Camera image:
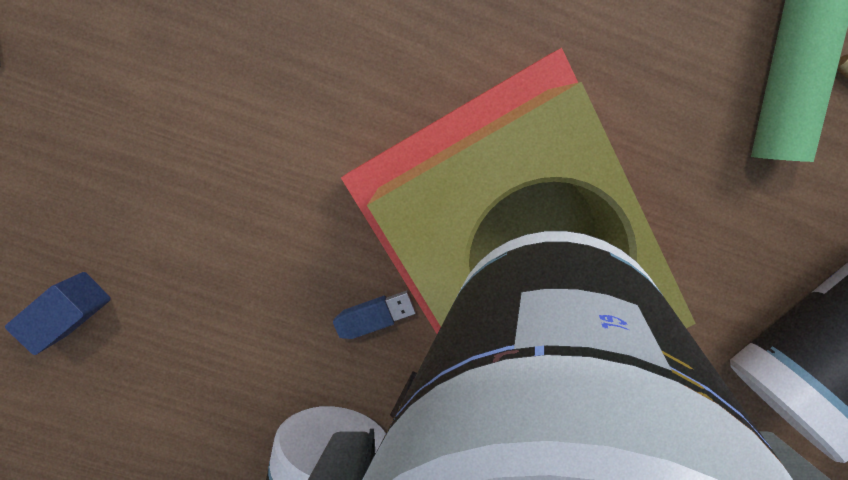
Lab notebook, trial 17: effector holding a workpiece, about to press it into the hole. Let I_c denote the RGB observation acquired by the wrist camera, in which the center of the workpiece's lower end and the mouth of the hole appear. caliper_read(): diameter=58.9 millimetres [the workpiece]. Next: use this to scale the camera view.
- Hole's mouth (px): (550, 263)
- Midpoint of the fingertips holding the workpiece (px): (550, 444)
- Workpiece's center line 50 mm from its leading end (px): (560, 432)
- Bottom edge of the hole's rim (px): (545, 337)
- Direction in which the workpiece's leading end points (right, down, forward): [0.23, -0.22, 0.95]
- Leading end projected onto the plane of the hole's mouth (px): (525, 280)
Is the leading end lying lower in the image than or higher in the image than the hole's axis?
Lower
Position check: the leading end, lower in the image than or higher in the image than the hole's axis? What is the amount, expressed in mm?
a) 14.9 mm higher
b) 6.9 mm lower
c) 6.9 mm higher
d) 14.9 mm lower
b
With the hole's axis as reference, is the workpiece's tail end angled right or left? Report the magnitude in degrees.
Left, 13 degrees
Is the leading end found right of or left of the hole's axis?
Left
